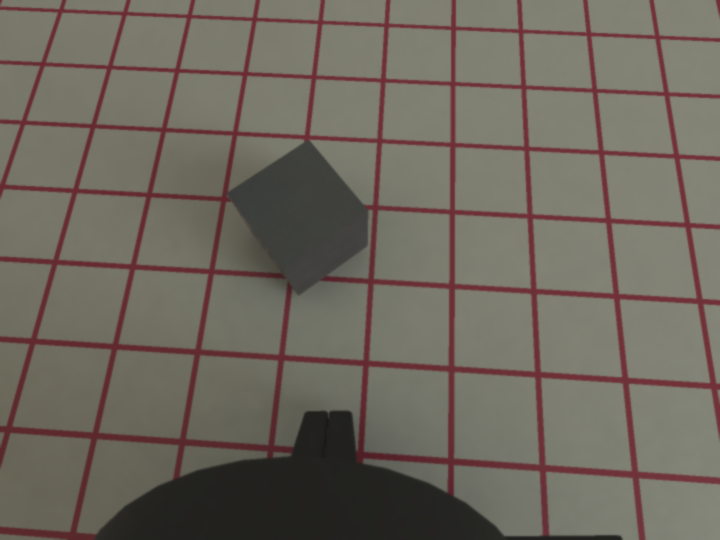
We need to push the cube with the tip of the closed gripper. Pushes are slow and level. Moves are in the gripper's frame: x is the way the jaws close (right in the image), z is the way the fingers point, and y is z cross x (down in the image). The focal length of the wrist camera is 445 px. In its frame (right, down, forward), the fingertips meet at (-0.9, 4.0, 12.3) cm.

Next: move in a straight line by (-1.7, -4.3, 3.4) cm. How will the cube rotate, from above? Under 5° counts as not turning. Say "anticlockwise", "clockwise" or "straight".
clockwise
